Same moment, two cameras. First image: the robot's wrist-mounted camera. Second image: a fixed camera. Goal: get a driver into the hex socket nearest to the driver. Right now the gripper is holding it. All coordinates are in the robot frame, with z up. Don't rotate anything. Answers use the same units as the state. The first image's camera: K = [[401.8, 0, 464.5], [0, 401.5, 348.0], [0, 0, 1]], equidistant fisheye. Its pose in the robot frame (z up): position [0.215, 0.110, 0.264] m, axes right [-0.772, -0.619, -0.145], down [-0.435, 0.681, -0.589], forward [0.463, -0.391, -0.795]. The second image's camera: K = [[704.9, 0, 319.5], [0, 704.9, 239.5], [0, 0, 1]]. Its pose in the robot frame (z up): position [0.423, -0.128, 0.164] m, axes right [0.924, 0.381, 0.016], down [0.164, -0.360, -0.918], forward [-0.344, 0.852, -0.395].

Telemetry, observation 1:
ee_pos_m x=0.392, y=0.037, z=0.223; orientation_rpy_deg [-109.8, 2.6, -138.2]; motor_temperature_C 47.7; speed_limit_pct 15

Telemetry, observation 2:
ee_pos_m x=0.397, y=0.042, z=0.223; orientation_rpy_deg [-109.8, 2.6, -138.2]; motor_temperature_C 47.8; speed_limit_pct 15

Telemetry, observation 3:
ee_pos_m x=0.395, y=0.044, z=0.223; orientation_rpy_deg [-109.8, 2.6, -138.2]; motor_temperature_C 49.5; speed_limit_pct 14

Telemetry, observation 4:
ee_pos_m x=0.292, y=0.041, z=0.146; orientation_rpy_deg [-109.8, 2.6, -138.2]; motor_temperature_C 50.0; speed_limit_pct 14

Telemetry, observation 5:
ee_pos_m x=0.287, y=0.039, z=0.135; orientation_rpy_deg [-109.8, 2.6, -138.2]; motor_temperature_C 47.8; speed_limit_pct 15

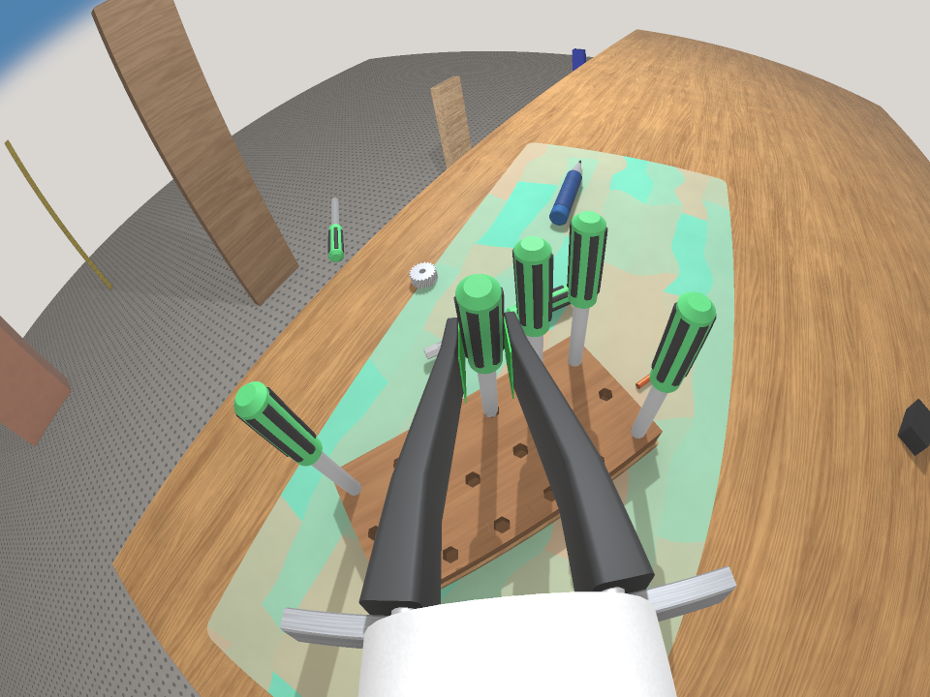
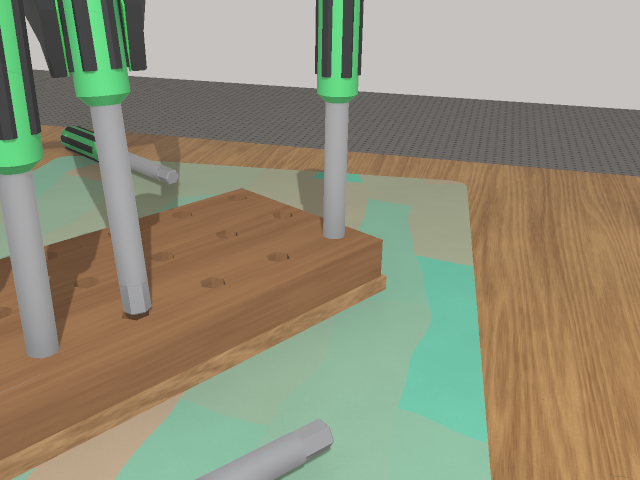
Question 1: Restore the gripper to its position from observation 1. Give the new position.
x=0.392, y=0.037, z=0.223

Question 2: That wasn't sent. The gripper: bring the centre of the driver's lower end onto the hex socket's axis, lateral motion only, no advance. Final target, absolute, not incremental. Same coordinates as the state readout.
x=0.287, y=0.038, z=0.135
